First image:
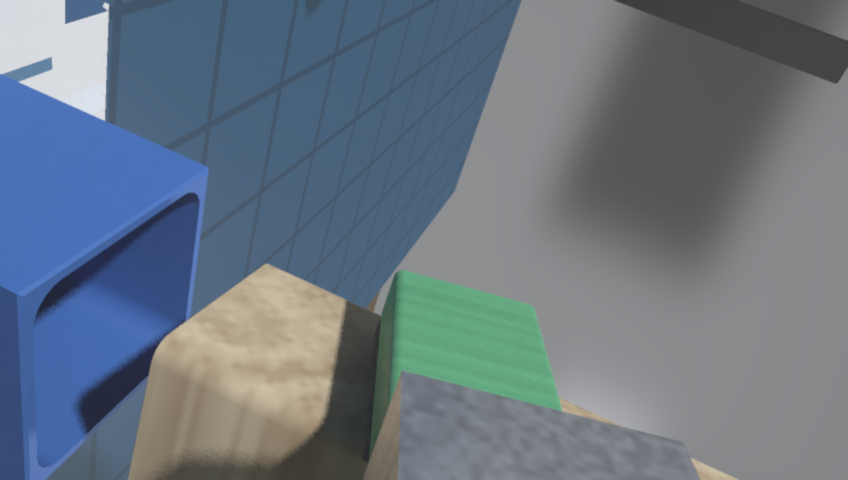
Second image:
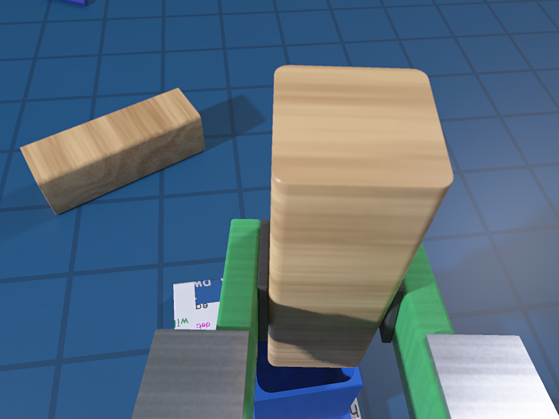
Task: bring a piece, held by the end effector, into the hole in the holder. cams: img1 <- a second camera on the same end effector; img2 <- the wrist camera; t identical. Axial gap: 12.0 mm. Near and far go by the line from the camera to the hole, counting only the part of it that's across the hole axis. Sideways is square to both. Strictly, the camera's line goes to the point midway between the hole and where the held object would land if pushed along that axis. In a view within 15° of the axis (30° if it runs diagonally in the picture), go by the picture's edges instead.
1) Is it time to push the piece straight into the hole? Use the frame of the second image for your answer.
Not yet. Turn the piece 9.5 degrees counterclockwise, as seen from its rear end. Move the piece 3.0 mm left and 1.5 mm to the near side. Then guide it straight in.
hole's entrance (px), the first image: (123, 325)
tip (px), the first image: (200, 380)
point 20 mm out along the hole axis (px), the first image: (255, 390)
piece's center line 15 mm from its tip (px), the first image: (300, 429)
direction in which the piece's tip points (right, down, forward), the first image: [-0.91, -0.40, 0.16]
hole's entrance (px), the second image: (299, 339)
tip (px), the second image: (313, 322)
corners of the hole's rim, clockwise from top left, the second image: (247, 301), (335, 290), (357, 380), (258, 394)
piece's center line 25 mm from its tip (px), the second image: (321, 285)
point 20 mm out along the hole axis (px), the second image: (304, 313)
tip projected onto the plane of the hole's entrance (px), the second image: (309, 336)
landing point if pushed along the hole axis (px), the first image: (123, 342)

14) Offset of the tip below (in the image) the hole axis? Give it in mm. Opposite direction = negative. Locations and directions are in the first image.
1.9

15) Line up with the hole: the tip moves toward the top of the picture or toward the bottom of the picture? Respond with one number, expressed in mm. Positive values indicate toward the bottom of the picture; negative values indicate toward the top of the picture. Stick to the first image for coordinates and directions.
-1.9

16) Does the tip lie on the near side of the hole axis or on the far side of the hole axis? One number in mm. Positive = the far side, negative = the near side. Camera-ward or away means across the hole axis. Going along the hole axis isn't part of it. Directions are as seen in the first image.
2.8

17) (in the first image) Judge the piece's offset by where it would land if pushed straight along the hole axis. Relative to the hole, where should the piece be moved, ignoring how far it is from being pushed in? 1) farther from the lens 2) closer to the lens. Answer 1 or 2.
2
